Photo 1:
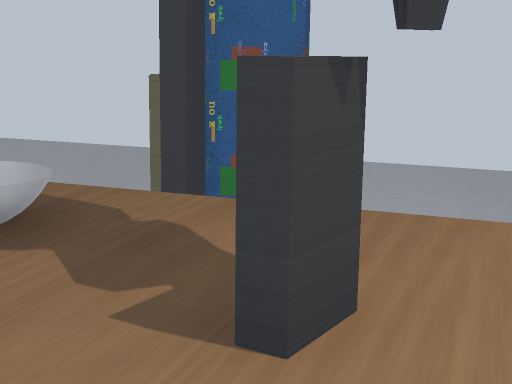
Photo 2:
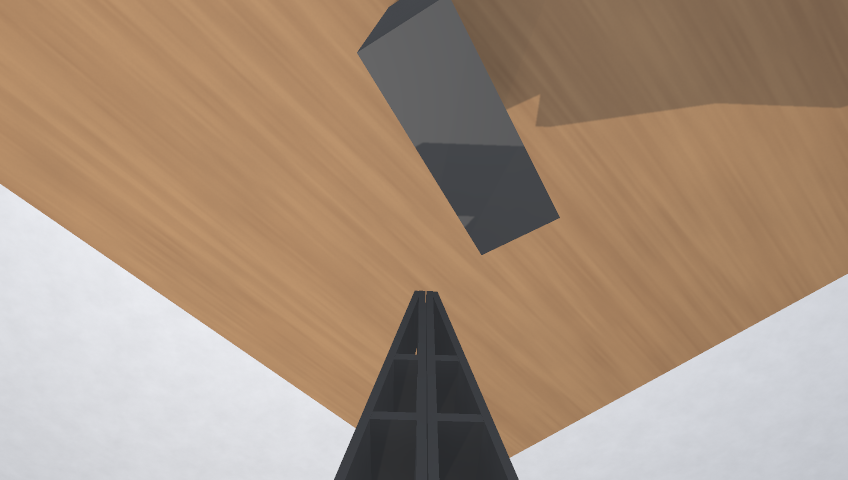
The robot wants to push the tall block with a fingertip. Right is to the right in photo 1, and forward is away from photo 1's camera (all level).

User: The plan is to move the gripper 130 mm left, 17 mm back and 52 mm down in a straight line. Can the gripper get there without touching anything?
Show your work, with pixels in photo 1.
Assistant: Path of the gripper's tip: (419, 29) to (89, 159)
Height above the table: 122 mm to 71 mm
After 30 mm, a finger hits the tall block at (348, 56).
Answer: No.
